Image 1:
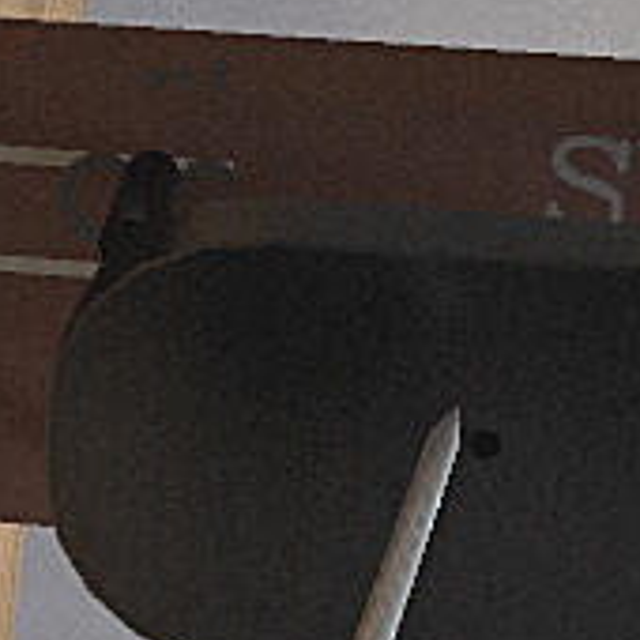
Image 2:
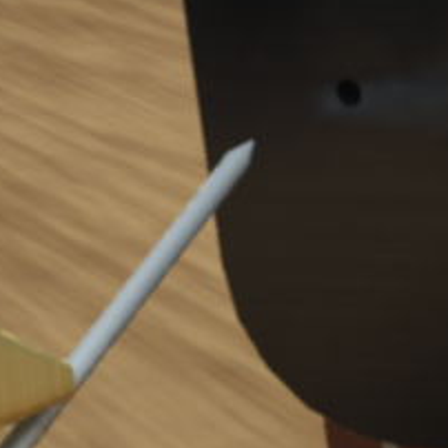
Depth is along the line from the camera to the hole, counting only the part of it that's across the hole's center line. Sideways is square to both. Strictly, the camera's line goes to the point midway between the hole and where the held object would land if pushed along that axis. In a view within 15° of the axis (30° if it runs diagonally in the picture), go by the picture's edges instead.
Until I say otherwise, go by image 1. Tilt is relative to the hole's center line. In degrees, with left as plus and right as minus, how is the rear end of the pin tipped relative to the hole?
+15°
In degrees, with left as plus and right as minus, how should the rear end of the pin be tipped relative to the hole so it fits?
-15°
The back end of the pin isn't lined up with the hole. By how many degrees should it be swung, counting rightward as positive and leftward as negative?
+15°
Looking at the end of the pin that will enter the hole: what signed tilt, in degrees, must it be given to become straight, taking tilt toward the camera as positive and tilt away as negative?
-2°
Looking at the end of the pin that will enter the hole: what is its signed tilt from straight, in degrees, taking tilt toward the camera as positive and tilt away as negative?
2°
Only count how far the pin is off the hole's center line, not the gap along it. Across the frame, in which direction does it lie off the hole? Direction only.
left
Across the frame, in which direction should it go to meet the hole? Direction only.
right
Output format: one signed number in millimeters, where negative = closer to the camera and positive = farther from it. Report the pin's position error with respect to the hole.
-7
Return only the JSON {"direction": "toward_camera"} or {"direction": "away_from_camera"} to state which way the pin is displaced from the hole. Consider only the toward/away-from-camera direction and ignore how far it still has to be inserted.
{"direction": "toward_camera"}
